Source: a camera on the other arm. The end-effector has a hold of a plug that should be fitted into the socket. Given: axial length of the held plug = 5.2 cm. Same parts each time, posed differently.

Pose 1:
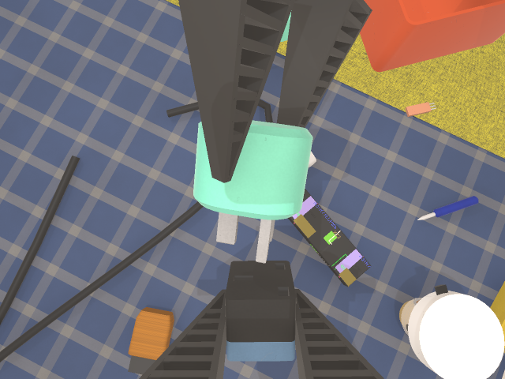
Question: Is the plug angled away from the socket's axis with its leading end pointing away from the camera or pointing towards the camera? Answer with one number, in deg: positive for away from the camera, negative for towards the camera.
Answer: 0

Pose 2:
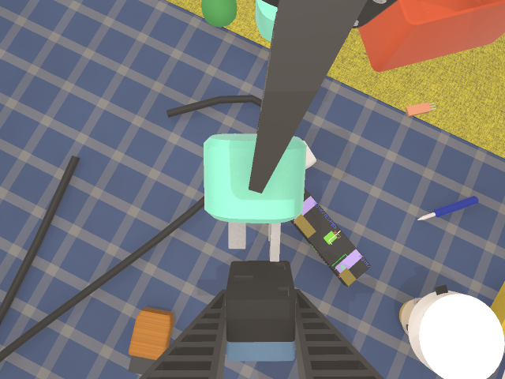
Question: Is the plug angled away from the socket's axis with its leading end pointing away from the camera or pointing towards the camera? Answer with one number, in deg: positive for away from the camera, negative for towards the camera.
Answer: 0

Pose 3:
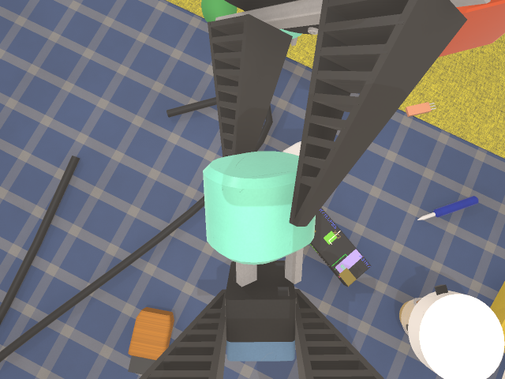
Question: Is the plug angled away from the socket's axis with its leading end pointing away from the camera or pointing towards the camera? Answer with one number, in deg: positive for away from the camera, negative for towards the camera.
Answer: +6

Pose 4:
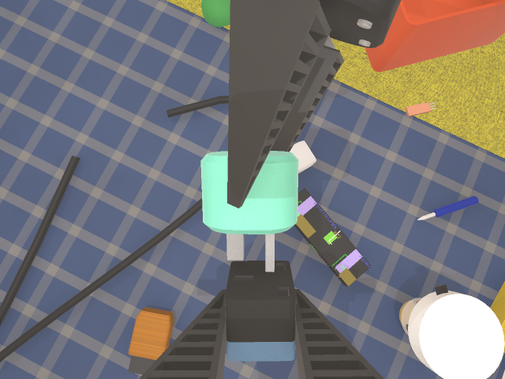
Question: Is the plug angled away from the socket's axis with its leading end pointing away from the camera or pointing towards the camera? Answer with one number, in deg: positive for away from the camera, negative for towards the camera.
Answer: -4
